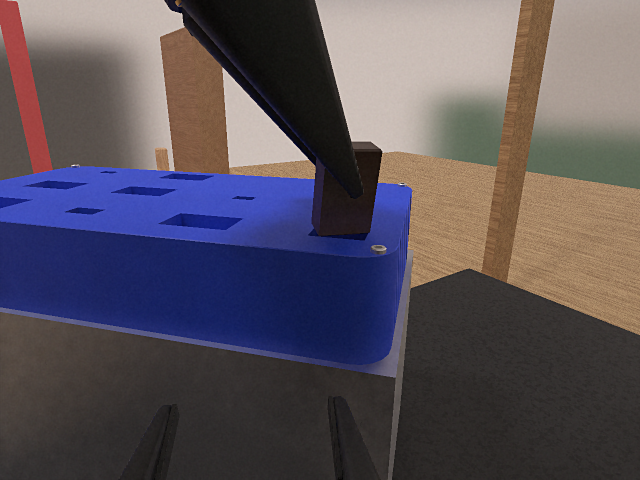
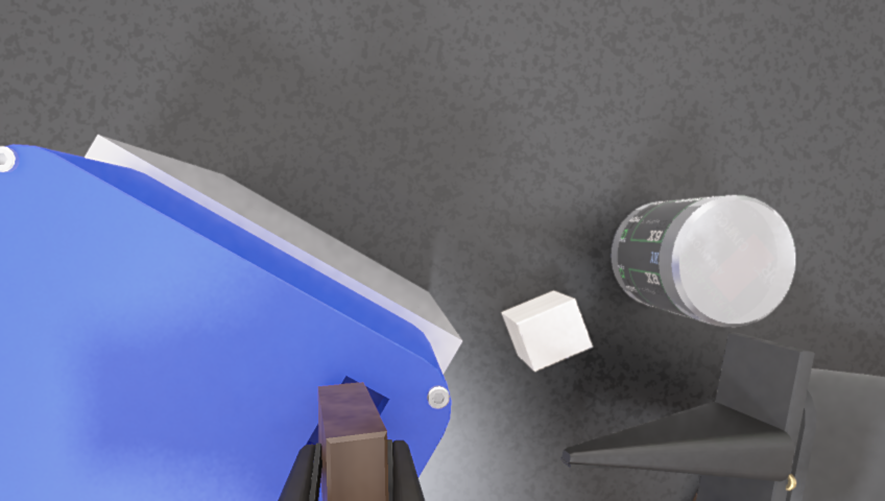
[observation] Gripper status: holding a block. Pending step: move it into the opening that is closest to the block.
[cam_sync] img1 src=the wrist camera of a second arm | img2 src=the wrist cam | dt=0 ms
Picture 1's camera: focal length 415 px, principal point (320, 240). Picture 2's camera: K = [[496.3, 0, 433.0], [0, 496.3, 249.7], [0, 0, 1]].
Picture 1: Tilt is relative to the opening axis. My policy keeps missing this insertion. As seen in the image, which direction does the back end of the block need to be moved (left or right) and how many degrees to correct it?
Left, 5 degrees

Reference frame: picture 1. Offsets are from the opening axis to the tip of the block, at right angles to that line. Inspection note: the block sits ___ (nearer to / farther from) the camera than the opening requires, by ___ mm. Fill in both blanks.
Farther from, 0.8 mm

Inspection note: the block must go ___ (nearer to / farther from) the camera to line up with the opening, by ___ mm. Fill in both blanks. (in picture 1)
Nearer to, 0.8 mm

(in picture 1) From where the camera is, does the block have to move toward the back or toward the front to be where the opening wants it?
front

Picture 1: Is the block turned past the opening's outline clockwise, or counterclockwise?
counterclockwise

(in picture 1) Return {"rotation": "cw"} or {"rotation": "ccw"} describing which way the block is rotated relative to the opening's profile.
{"rotation": "ccw"}

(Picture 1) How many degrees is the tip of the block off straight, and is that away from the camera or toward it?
9°, away from the camera

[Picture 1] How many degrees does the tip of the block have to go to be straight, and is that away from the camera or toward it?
9°, toward the camera
